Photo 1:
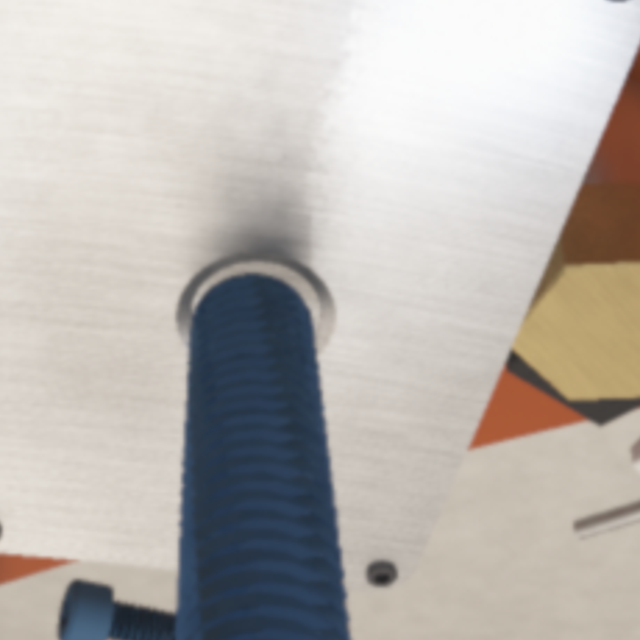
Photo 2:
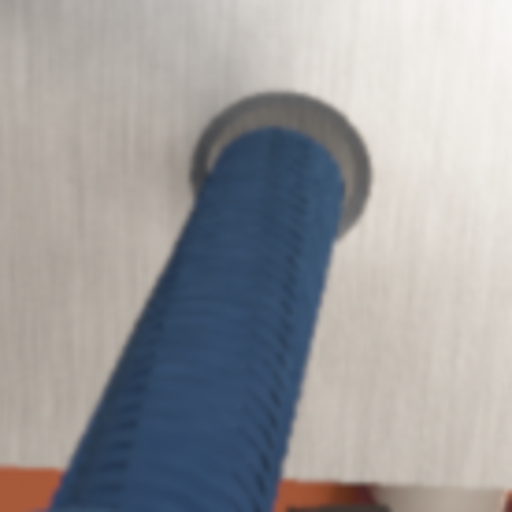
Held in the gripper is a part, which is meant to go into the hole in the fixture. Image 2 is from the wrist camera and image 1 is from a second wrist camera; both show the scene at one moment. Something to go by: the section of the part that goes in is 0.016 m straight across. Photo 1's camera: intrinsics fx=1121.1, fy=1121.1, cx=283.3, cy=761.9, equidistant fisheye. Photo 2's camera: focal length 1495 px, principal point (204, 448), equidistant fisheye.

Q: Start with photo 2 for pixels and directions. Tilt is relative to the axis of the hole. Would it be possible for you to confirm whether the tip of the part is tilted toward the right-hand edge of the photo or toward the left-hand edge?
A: It is tilted toward the right-hand edge.

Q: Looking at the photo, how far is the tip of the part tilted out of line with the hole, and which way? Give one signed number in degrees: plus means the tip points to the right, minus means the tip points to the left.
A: 7°

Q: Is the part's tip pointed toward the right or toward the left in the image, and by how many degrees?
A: Toward the right, 7°

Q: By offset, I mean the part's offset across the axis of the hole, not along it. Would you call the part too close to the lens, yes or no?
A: No
